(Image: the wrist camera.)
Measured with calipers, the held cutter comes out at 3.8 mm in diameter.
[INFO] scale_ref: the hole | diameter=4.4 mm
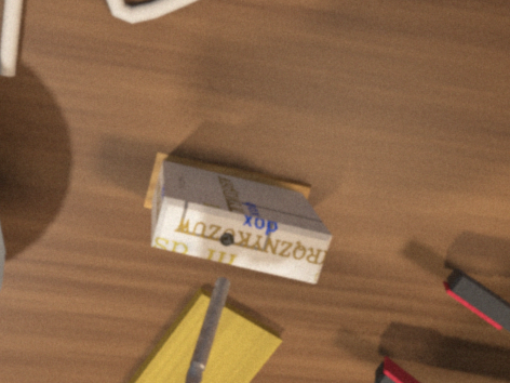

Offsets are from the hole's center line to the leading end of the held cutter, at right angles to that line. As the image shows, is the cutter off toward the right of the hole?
No
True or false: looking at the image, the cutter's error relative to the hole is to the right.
False
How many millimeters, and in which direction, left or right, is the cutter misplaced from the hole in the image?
3.8 mm, left
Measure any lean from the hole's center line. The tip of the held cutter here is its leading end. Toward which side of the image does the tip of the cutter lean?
Right
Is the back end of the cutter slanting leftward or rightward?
It slants leftward.
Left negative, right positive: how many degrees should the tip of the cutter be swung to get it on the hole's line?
-24°
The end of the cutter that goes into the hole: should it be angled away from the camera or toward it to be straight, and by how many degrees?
Away from the camera, 15°
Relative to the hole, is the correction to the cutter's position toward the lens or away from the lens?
Toward the lens
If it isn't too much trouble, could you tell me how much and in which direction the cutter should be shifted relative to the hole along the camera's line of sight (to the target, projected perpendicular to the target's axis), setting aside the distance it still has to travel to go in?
5.3 mm toward the camera
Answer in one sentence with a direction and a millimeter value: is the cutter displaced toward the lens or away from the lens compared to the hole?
It is displaced 5.3 mm away from the lens.
